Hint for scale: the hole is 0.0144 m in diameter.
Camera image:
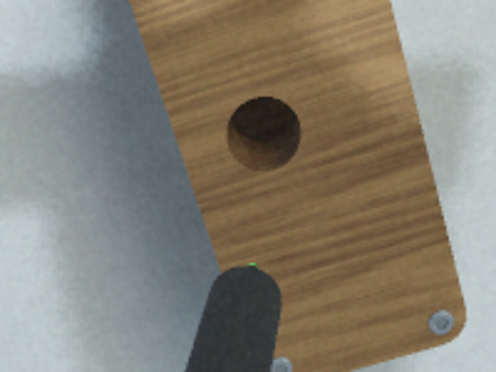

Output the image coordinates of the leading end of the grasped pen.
(253, 266)
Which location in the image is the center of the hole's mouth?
(263, 134)
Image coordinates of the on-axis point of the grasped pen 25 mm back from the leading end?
(236, 338)
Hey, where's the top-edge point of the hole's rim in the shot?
(265, 96)
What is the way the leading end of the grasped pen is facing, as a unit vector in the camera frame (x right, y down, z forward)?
[0.14, -0.49, 0.86]
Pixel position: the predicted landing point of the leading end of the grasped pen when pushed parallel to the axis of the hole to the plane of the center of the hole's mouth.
(249, 107)
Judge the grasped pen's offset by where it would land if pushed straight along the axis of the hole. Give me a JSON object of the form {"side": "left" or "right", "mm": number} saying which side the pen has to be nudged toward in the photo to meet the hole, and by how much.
{"side": "right", "mm": 2.9}
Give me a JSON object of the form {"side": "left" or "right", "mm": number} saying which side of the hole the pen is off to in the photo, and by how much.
{"side": "left", "mm": 2.9}
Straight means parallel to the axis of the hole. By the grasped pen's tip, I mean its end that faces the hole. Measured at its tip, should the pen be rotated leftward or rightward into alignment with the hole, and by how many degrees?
Leftward, 5°
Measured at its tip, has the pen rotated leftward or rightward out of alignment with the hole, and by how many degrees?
Rightward, 5°
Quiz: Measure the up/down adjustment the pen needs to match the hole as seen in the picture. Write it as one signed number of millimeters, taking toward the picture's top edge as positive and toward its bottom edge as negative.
-5.1 mm
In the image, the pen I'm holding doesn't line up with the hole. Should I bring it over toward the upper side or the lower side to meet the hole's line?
lower
